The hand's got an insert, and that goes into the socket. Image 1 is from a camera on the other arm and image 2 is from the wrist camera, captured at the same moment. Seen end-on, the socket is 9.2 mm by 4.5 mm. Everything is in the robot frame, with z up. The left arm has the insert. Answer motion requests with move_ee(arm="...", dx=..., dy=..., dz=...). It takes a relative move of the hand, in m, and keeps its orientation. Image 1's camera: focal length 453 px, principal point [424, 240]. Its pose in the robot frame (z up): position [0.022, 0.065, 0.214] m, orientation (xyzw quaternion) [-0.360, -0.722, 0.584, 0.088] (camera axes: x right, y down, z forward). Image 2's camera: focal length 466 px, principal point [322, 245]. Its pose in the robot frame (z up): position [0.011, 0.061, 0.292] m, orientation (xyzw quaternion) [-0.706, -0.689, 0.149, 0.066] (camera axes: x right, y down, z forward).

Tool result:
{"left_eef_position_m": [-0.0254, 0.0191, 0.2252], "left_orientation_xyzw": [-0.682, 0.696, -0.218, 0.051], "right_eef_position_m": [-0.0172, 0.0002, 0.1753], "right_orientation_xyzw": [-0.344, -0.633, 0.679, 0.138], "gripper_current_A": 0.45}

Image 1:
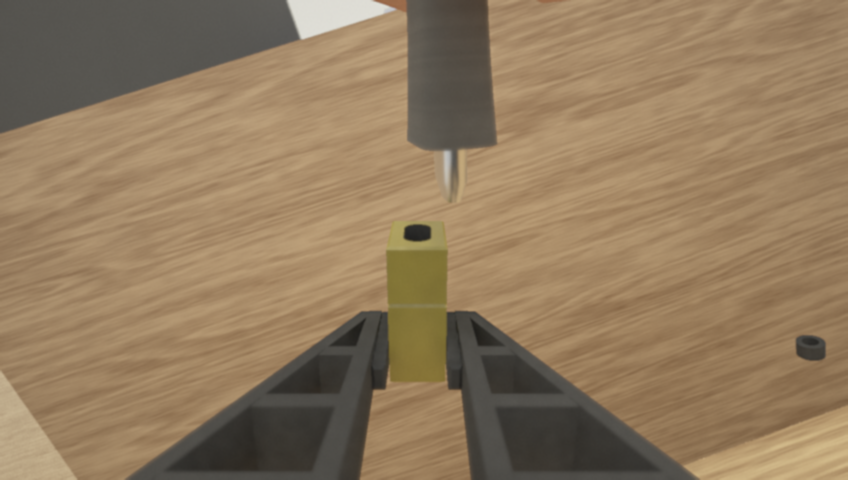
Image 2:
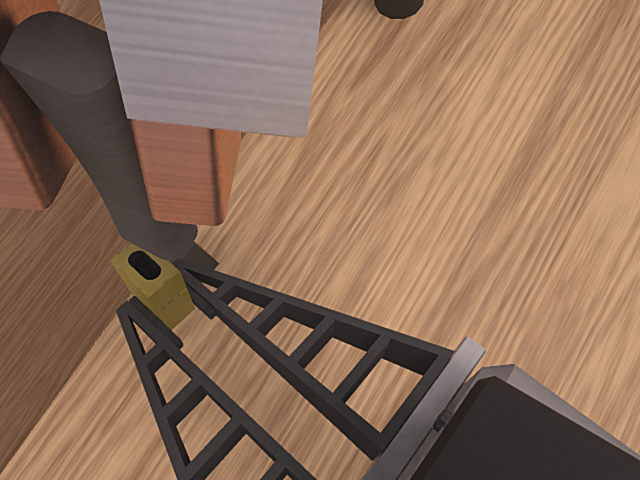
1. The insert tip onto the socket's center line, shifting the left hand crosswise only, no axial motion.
move_ee(arm="left", dx=0.0010, dy=-0.0063, dz=0.0015)
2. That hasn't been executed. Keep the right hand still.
move_ee(arm="right", dx=0.0000, dy=0.0000, dz=0.0000)
